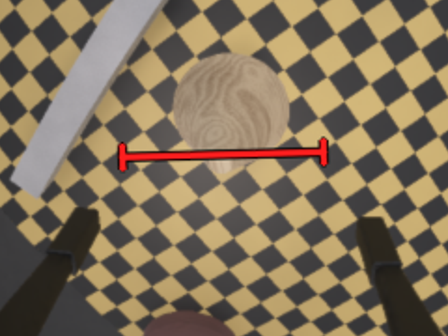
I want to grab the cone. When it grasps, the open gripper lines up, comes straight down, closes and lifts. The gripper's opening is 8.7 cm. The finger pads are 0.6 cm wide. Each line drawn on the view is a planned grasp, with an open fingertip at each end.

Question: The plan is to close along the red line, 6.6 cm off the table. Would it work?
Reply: Yes
